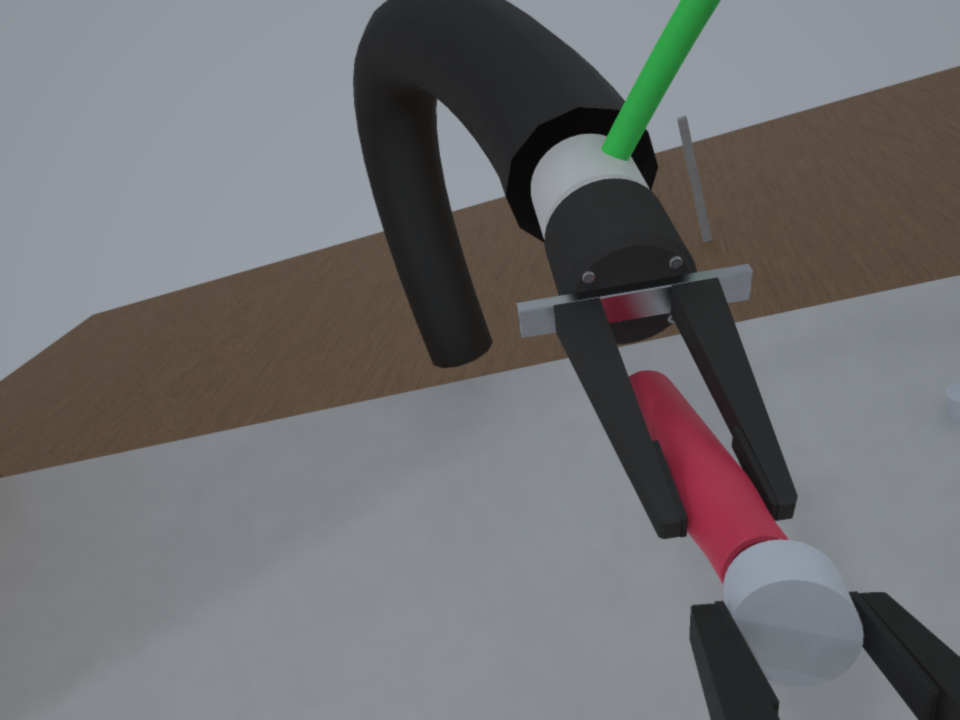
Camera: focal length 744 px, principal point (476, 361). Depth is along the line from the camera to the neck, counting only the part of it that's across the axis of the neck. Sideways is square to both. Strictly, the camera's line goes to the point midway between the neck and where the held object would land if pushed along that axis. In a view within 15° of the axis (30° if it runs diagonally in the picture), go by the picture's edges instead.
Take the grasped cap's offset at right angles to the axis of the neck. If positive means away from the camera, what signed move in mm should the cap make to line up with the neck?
+3.3 mm
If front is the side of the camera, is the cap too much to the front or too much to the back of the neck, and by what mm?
Too much to the front, 3.3 mm.
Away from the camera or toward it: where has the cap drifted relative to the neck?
Toward it
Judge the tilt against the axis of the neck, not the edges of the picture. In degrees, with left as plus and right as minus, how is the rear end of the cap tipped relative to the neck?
+11°
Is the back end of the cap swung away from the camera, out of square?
No
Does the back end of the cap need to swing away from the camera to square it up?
Yes
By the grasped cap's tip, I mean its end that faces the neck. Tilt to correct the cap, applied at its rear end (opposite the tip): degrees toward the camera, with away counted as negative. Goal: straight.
-10°
